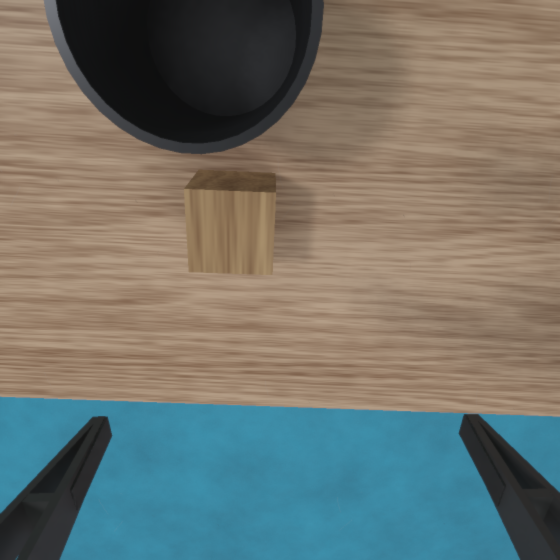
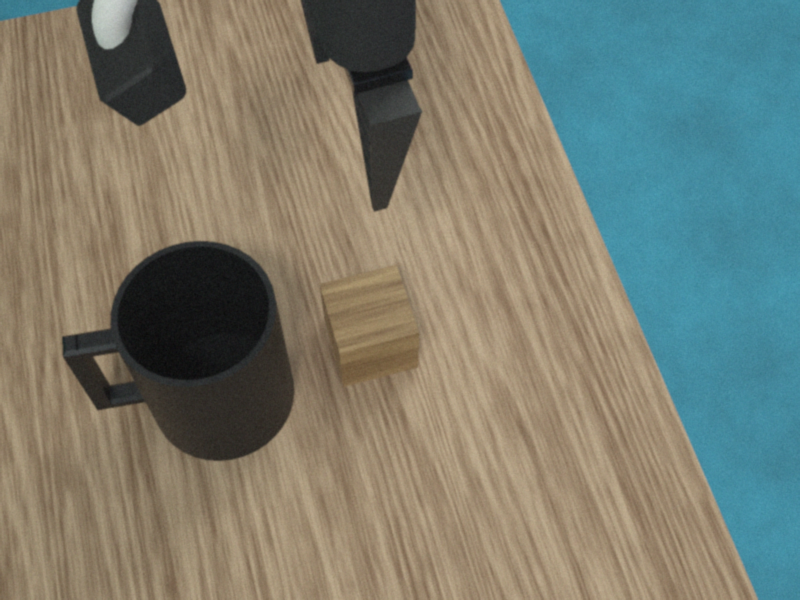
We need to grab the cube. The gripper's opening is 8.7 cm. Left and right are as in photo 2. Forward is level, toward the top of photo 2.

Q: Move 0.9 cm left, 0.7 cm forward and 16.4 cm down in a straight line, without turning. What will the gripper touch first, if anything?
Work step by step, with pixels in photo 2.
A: Path of the gripper's tip: (349, 130) to (346, 289)
Height above the table: 17.5 cm to 1.1 cm
After 13.0 cm, a finger hits the cube at (364, 327).
Answer: The cube
